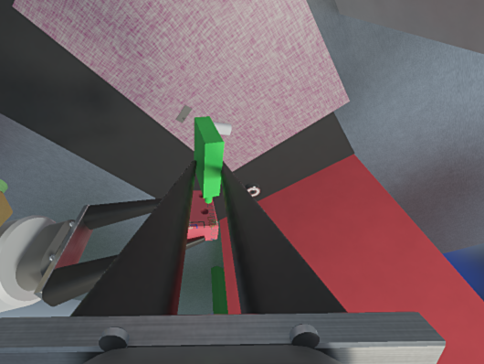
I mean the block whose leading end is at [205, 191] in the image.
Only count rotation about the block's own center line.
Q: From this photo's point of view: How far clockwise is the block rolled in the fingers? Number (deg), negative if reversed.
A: -13.7
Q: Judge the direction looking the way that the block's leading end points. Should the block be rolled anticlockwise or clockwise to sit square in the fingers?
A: Clockwise
